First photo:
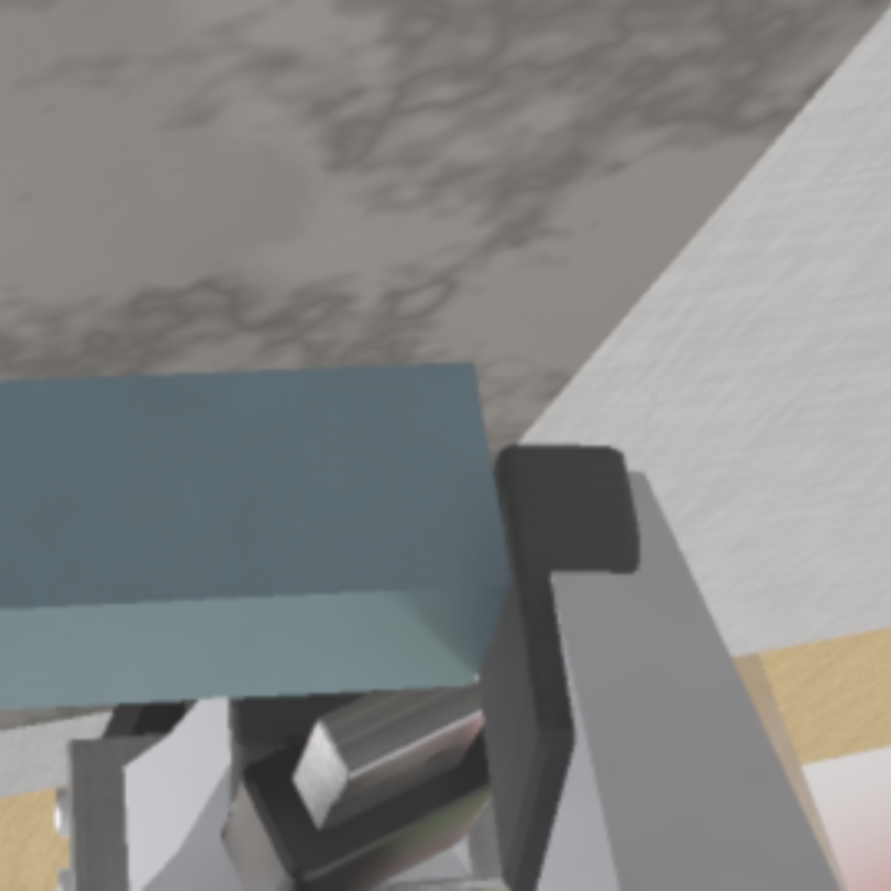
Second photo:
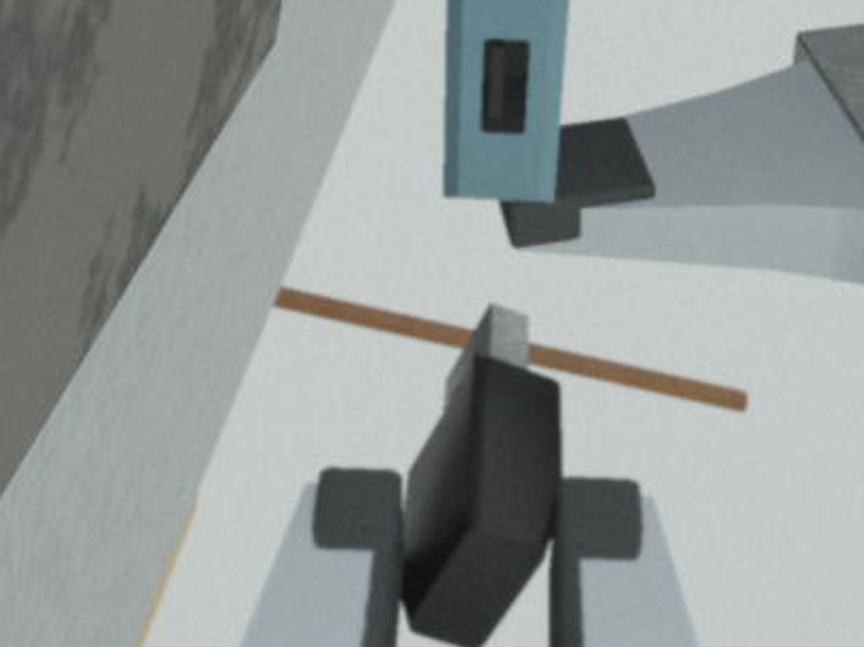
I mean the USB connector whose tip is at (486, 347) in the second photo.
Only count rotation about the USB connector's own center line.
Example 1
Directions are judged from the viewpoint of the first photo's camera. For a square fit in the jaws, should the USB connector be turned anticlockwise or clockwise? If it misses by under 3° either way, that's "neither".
clockwise
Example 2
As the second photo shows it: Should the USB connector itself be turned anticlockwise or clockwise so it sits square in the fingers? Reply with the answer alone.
anticlockwise
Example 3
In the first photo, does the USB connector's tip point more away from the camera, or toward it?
toward
